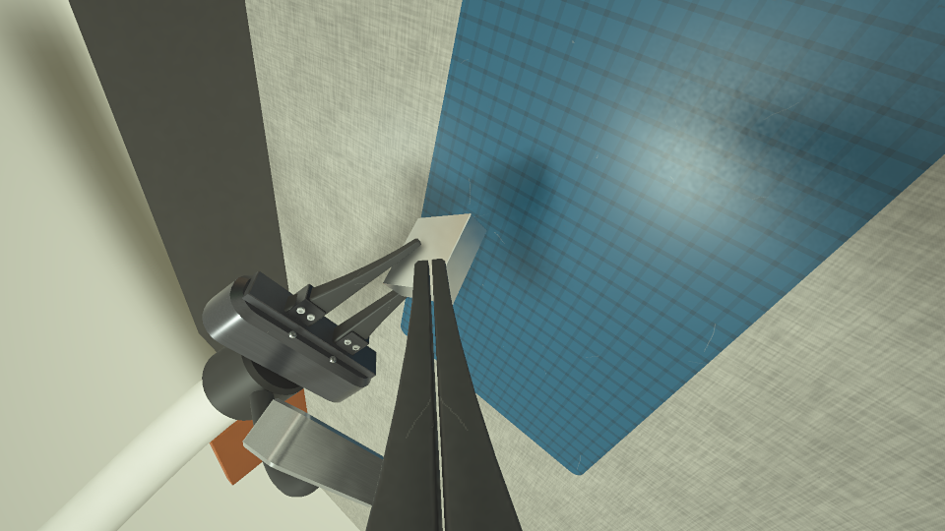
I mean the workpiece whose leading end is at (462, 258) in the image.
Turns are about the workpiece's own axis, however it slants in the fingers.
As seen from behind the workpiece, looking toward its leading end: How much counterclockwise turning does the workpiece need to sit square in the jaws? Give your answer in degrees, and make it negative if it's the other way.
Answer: 7
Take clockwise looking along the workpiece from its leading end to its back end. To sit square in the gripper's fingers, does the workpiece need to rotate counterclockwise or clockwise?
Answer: Clockwise
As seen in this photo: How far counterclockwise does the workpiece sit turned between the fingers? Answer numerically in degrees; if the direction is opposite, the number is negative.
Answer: 7
